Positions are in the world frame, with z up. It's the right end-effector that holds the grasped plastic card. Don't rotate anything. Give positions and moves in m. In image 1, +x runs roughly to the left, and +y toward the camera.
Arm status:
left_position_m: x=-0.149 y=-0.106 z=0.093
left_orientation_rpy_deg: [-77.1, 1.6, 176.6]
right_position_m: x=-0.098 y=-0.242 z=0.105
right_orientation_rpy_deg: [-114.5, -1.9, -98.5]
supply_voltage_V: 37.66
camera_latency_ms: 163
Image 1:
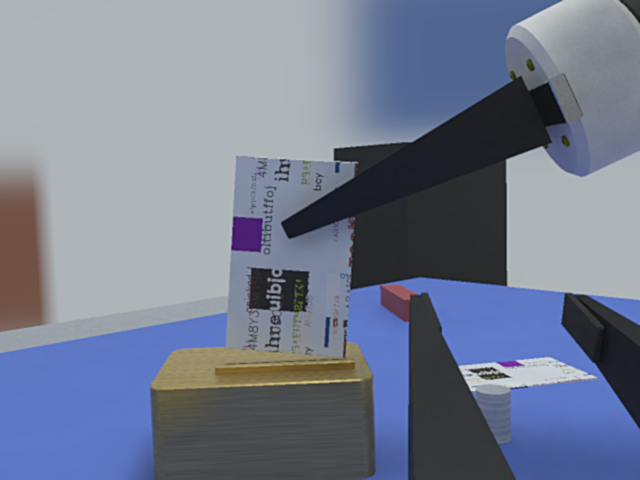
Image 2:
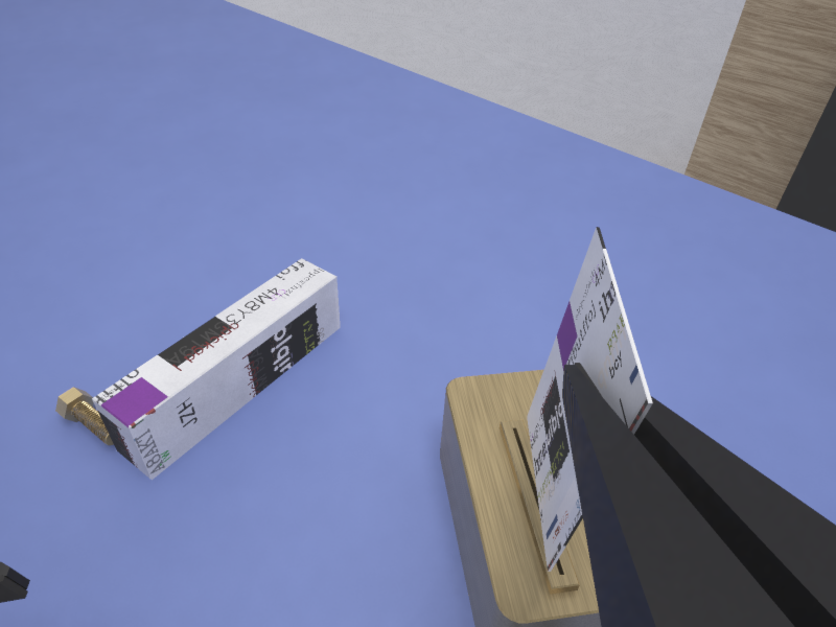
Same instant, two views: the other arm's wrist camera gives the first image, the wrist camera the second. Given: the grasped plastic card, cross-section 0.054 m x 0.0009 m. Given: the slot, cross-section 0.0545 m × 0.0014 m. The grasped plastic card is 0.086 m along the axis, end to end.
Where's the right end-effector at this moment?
x=-0.098 y=-0.242 z=0.105
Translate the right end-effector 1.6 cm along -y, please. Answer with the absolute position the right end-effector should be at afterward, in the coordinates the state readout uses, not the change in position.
x=-0.098 y=-0.258 z=0.105
